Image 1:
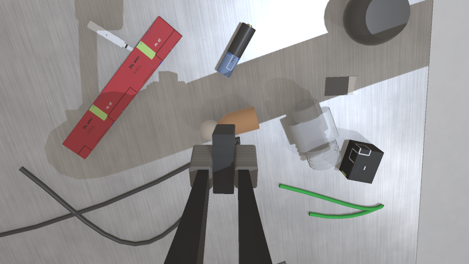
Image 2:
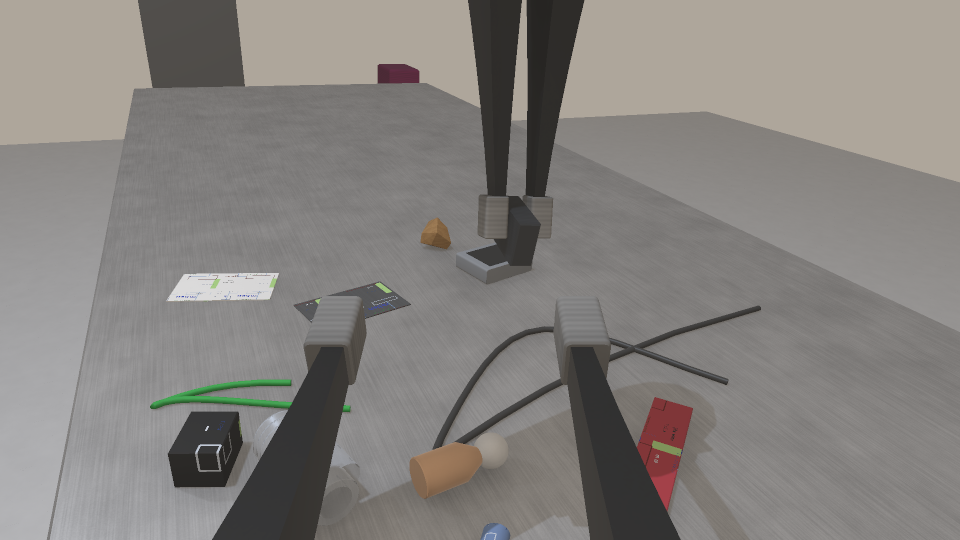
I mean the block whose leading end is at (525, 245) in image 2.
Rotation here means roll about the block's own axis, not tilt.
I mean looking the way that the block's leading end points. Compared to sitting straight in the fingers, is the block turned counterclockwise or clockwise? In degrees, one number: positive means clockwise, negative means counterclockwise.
-2.1
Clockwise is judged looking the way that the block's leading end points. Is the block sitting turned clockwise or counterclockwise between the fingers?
counterclockwise
